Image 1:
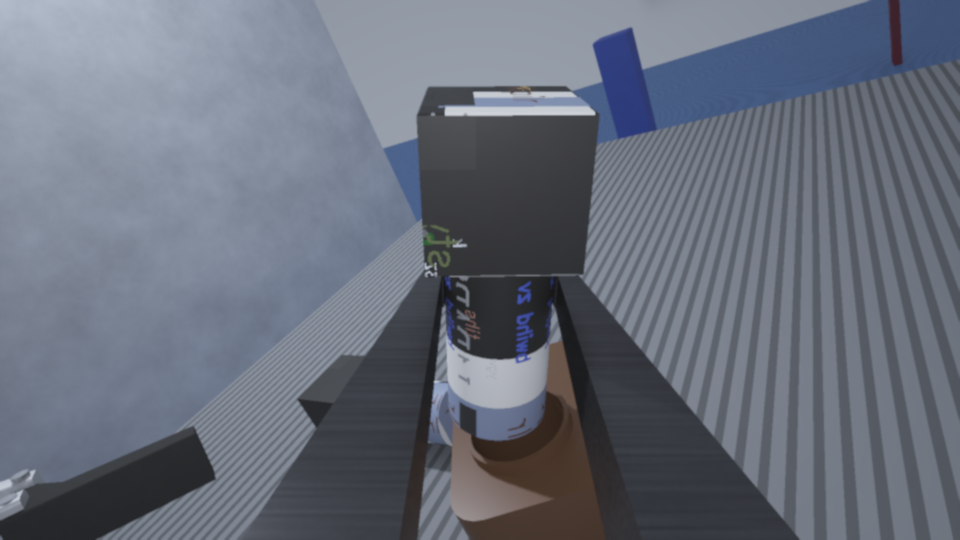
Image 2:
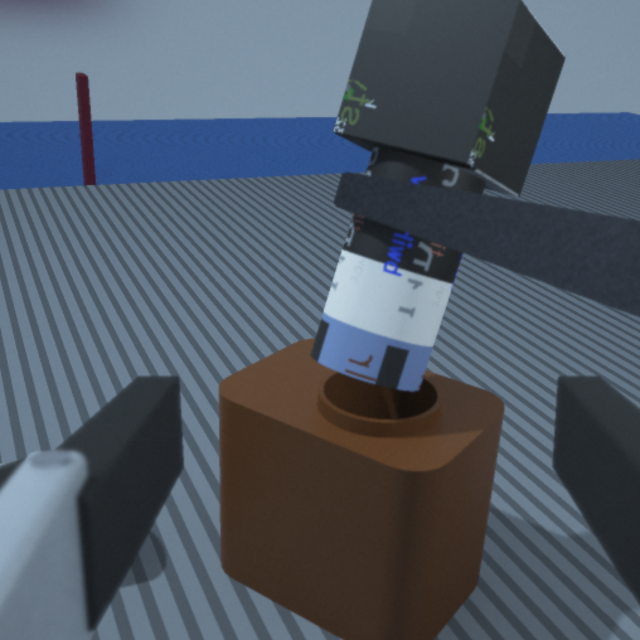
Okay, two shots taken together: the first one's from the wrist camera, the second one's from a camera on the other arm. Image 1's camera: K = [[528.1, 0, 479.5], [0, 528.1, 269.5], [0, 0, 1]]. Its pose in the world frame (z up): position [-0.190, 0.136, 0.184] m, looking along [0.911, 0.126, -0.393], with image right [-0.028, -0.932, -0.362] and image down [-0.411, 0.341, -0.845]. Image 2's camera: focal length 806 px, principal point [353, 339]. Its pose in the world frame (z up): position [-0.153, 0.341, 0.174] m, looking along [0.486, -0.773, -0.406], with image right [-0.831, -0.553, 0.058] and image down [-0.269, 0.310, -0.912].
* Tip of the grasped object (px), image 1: [496, 404]
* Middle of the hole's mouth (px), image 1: [516, 422]
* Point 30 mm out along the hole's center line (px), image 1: [483, 351]
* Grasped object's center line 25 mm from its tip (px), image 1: [497, 342]
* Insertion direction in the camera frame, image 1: [0.36, 0.85, 0.39]
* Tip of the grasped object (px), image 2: [365, 371]
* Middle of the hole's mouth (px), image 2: [380, 391]
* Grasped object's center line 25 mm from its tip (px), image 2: [392, 285]
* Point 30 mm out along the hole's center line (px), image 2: [388, 292]
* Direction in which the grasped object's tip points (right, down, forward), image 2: [-0.29, 0.95, 0.12]
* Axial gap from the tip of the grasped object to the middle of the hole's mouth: 7.0 mm
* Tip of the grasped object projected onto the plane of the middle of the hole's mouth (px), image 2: [363, 393]
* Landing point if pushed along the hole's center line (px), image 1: [503, 420]

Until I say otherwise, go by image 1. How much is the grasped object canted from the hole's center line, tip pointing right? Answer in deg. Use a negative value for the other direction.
-20

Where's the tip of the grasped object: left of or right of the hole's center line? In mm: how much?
3.5 mm left

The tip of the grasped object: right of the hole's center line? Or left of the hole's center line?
Left

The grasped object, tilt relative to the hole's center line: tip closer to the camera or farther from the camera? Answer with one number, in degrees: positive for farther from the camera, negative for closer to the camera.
8

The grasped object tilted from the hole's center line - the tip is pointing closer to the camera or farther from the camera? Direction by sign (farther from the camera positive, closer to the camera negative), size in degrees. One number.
8

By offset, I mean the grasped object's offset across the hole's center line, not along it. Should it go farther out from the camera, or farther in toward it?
Farther in toward the camera, 3.9 mm.
